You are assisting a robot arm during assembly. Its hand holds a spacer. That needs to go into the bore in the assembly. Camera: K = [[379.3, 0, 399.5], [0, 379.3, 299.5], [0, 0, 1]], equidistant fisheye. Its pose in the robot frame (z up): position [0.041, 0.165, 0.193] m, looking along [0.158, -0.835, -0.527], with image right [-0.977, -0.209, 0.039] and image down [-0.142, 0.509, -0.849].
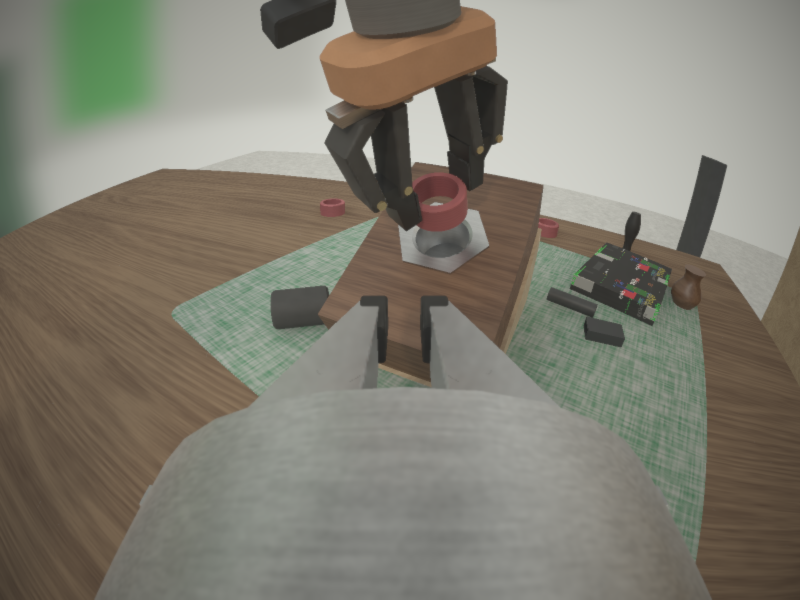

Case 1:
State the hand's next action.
It's lined up and straight, so push it straight in.

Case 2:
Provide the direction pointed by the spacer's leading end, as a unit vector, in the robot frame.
[-0.11, -0.45, -0.89]

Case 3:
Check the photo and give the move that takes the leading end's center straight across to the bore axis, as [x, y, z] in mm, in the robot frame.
[-0.1, 0.1, 0.0]

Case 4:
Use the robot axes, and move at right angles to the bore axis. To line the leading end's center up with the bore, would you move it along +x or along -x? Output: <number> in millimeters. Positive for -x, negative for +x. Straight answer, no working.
+0.1

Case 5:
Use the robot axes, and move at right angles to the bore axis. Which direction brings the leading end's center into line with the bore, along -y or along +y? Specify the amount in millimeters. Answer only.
+y, 0.1 mm
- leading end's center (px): (438, 210)
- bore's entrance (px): (442, 234)
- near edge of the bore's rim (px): (444, 255)
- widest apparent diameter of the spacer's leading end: 58 px
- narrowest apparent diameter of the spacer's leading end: 39 px
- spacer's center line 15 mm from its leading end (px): (436, 191)
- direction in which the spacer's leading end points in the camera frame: [0.17, 0.54, 0.82]
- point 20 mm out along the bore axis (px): (438, 211)
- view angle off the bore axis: 43°
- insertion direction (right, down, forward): [0.18, 0.54, 0.82]
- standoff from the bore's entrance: 20.7 mm
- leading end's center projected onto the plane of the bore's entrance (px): (442, 234)
